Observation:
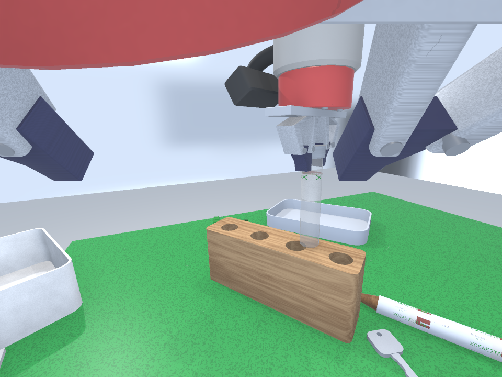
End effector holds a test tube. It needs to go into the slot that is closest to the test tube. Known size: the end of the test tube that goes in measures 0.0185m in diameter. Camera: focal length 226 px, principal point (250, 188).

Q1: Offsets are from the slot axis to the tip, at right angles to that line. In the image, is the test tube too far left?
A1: No

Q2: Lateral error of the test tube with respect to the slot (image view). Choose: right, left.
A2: Right

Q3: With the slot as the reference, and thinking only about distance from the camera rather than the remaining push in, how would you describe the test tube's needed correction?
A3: Closer to the camera

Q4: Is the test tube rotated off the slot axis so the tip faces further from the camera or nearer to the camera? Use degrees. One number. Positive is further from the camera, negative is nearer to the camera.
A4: 0

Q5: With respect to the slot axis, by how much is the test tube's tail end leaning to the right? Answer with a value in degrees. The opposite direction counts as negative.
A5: 0

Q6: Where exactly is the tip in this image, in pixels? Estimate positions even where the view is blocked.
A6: (309, 243)

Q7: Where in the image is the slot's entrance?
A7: (295, 245)

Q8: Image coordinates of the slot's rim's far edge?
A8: (296, 240)

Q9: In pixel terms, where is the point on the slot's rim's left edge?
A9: (285, 244)

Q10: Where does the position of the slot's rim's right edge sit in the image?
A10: (306, 246)

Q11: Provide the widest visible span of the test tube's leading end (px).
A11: 17

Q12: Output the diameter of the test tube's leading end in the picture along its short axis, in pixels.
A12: 8

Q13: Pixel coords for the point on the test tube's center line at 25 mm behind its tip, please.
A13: (309, 220)

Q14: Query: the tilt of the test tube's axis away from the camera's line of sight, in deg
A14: 63

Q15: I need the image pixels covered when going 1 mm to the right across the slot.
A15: 1.0

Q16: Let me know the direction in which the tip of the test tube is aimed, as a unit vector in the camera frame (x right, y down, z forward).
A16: [0.03, 0.97, 0.25]

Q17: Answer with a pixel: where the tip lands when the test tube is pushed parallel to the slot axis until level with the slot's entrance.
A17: (309, 245)
